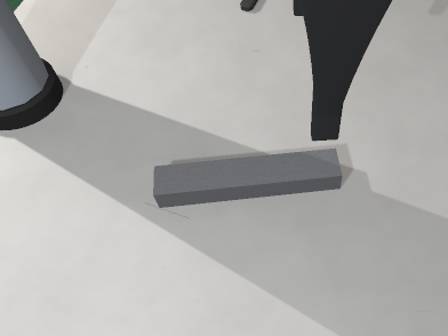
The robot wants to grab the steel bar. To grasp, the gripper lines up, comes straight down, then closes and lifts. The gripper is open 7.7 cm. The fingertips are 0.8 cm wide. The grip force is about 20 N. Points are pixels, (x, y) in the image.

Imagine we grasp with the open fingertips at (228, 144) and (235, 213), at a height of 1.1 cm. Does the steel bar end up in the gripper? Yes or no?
Yes
